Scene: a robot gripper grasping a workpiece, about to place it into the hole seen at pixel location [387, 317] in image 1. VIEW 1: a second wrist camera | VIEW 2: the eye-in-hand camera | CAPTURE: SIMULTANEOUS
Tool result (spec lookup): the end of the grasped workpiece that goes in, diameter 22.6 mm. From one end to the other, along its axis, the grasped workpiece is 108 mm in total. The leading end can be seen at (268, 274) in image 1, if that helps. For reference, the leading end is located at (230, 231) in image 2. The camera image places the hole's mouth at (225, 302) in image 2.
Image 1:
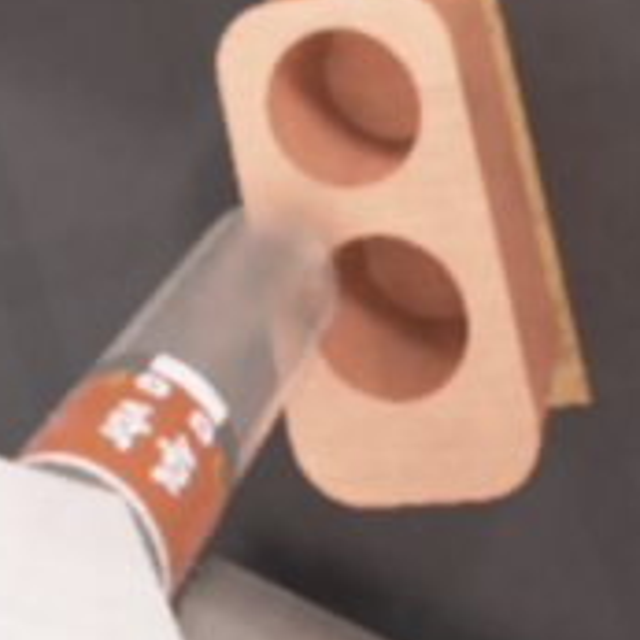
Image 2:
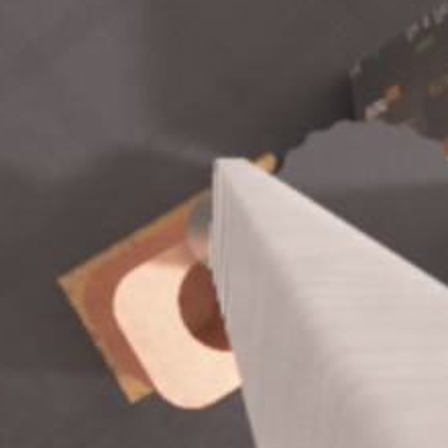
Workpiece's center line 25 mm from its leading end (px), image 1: (221, 342)
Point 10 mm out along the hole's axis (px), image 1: (375, 335)
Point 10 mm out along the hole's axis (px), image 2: (238, 305)
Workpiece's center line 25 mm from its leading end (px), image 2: (249, 229)
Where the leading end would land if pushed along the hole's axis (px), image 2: (222, 232)
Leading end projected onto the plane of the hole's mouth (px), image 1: (277, 265)
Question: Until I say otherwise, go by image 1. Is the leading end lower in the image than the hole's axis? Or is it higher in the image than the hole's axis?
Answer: Higher
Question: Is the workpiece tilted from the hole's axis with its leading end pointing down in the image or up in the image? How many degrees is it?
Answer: 9° up
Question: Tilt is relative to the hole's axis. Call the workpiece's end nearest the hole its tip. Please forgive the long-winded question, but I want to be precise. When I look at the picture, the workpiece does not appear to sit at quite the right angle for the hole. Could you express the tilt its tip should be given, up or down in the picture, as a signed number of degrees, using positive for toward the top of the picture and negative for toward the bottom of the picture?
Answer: -9°
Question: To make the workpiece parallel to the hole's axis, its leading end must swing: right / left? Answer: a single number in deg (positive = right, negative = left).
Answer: -2
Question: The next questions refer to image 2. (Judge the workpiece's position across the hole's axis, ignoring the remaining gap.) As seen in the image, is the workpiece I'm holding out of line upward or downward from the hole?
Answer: upward
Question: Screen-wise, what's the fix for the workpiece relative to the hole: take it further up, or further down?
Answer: Take it further down on the screen.
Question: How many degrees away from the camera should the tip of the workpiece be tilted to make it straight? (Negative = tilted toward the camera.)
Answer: -9°
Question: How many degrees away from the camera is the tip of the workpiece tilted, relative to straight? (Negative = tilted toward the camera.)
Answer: 9°
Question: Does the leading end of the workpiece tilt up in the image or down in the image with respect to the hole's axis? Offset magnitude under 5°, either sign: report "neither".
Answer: neither
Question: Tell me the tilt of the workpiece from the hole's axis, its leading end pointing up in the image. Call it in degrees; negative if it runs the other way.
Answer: 1
